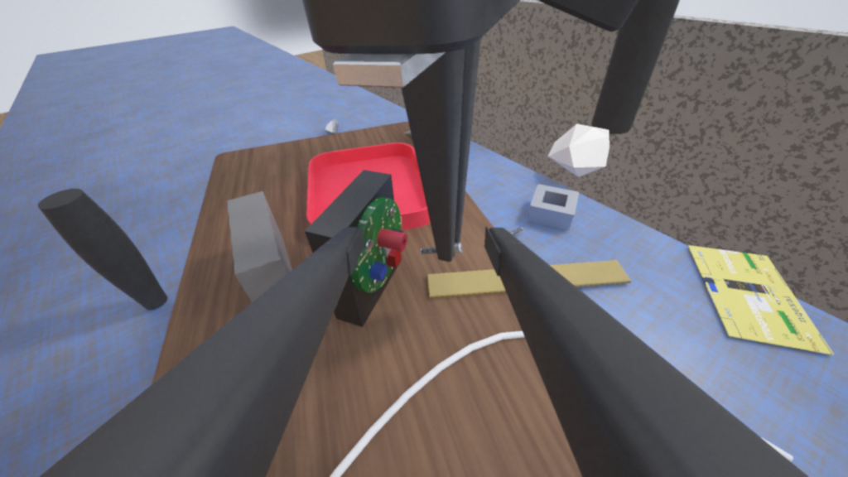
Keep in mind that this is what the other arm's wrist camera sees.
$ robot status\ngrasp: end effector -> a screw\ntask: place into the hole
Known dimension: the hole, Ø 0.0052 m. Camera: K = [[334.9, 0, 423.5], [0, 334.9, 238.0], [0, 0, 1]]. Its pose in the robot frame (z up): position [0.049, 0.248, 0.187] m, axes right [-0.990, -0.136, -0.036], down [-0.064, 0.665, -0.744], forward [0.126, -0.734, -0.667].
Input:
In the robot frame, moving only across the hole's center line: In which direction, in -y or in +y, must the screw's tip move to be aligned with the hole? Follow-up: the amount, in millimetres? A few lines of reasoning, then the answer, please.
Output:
Move down in the image ≈ -2.9 mm, along [0.16, 0.70, -0.69]
Move away from the camera ≈ -2.8 mm, along [-0.15, -0.68, -0.72]
y: -2.9 × 0.7 + -2.8 × -0.68 = -0.1 mm
Answer: -y, 0.1 mm

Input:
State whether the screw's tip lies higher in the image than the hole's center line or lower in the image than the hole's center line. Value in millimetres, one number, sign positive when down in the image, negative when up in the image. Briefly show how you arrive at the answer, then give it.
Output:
Tip at (421, 251), hole at (403, 242)
Gap along the axis ≈ 11.6 mm
Pushed straight in, it lands at (404, 247)
Its miss has a component of 4.6 px down in the image
Scale that way ≈ 1.59 px/mm
Offset = 4.6 / 1.59 = 2.9 mm
Answer: +2.9

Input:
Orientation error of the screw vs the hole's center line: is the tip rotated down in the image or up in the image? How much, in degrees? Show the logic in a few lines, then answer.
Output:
Tip at (421, 251)
20 mm back along its center line: (452, 248)
If it were straight, that would be at (452, 258)
The difference has a component of 10.0 px up in the image
At about 1.66 px/mm, that's 10.0 / 1.66 = 6.0 mm
Its tail end leans asin(6.0 / 20) = 17° that way, so its tip points down in the image
Answer: down, 17°

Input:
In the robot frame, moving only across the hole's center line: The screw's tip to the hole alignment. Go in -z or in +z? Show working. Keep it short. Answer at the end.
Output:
Move down in the image ≈ -2.9 mm, along [0.16, 0.70, -0.69]
Move away from the camera ≈ -2.8 mm, along [-0.15, -0.68, -0.72]
z: -2.9 × -0.69 + -2.8 × -0.72 = 4.0 mm
Answer: +z

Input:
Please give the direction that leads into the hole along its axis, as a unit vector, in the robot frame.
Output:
[0.98, -0.22, 0.00]

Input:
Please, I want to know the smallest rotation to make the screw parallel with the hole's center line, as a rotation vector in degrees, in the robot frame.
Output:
[-3, -14, -10]
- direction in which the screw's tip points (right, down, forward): [-0.94, 0.10, 0.32]
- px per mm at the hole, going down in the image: 1.6
